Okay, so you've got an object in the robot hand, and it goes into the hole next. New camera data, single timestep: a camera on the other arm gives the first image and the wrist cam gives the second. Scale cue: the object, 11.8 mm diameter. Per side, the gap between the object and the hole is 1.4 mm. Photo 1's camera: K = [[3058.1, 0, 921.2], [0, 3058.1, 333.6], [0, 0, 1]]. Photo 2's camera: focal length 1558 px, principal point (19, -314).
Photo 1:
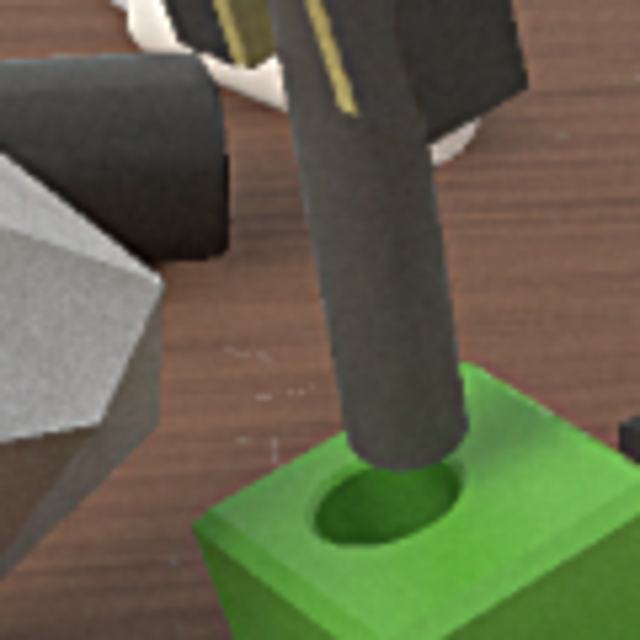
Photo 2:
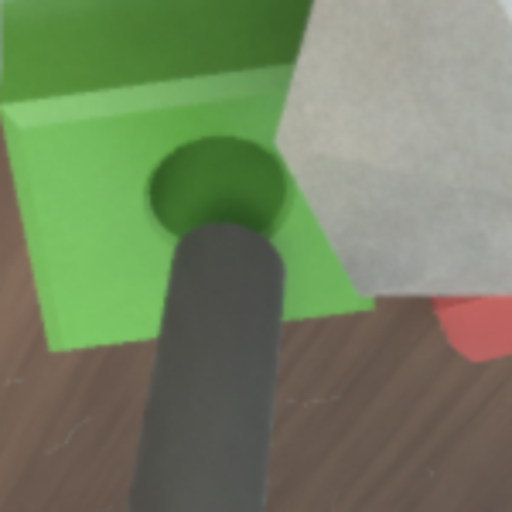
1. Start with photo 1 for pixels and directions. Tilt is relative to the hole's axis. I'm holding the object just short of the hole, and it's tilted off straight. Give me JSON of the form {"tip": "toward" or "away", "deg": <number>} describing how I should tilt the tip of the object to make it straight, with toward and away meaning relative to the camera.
{"tip": "toward", "deg": 12}
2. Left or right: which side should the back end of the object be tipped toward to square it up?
Left
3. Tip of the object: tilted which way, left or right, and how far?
6° to the left
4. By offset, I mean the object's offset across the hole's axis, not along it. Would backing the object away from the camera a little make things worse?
Yes
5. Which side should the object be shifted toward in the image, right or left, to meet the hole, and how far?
Left, 4.0 mm
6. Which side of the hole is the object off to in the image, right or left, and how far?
Right, 4.0 mm
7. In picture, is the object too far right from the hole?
Yes
